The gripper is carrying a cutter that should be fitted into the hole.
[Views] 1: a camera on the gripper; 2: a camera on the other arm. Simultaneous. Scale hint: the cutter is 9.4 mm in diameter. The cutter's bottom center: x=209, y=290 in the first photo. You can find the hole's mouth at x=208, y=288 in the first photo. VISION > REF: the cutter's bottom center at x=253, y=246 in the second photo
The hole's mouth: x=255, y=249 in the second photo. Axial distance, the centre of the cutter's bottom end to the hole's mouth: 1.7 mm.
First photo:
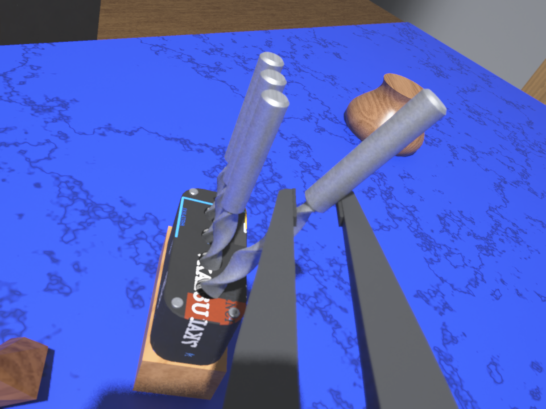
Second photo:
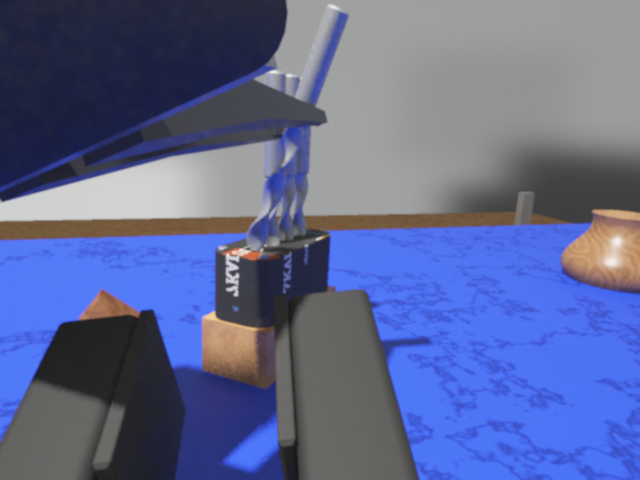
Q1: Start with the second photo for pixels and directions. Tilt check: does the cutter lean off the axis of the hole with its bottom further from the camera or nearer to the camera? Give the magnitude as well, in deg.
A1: 12° further
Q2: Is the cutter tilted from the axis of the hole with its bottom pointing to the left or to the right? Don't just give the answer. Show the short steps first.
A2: Bottom at x=253, y=246
50 mm back along its center line: x=289, y=147
If it were straight, that would be at x=255, y=137
The difference has a component of 32.9 px to the right
At about 2.3 px/mm, that's 32.9 / 2.3 = 14.3 mm
Its top leans asin(14.3 / 50) = 17° that way, so its bottom points to the left
Answer: left
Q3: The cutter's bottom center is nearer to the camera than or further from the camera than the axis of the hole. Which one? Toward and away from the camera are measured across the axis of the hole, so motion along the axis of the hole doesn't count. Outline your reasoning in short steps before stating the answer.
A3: The second photo: bottom at x=253, y=246, hole at x=255, y=249
The first photo: bottom at x=209, y=290, hole at x=208, y=288
Let g be the gap along the axis, d the offset away from the second photo's camera, and s the offset to the right in the second photo
s ≈ -1.0 mm
In the second photo it looks 1.2 mm out along the axis: 0.97 g + 0.25 d = 1.2
In the first photo it looks 0.6 mm across the axis (right is positive): -0.72 d + 0.7 s = 0.6
Solving: g = 1.7 mm, d = -1.8 mm
Answer: nearer
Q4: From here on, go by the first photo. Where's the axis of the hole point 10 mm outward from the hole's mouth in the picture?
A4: x=214, y=273
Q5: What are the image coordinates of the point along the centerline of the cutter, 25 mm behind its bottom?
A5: x=248, y=257
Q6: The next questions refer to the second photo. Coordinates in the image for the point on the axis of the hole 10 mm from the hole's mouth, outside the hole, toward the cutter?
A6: x=255, y=228
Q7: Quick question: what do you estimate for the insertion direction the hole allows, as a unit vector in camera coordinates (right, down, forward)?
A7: [-0.05, 0.97, 0.22]
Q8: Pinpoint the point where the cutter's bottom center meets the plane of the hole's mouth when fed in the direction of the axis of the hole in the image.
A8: x=253, y=250
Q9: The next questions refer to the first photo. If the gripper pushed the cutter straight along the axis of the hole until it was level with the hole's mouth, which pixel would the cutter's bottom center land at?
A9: x=208, y=292
